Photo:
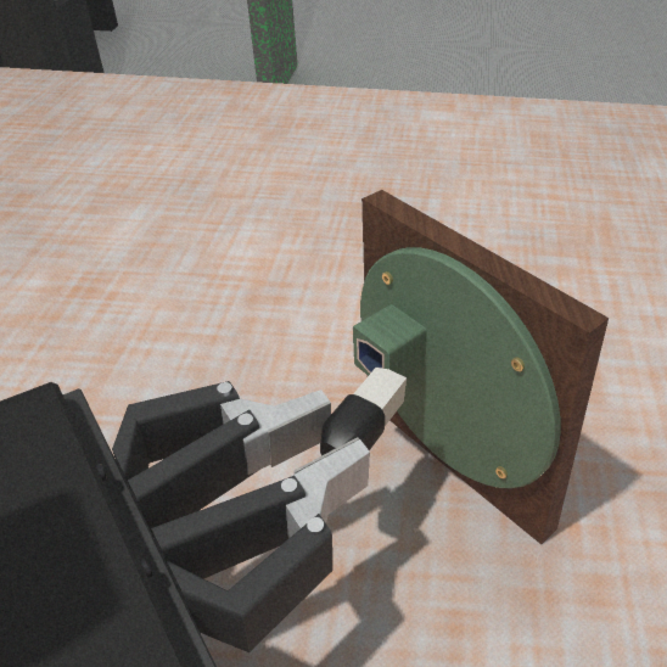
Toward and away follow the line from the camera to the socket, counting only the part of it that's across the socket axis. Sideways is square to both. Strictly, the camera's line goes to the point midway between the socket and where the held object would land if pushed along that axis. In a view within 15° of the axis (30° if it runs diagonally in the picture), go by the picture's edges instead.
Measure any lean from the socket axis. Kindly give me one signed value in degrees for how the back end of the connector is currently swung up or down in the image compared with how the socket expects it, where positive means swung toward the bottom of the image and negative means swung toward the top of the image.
+14°
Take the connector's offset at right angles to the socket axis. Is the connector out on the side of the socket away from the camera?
No
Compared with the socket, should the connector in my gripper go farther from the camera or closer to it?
It should go farther from the camera.
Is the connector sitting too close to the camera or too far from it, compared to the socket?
Too close
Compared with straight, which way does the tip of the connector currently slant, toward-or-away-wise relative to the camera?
Away from the camera
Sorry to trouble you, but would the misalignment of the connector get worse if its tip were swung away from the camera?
Yes
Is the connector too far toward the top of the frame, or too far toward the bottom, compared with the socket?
Too far toward the bottom
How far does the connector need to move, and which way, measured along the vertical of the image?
11.0 mm toward the top
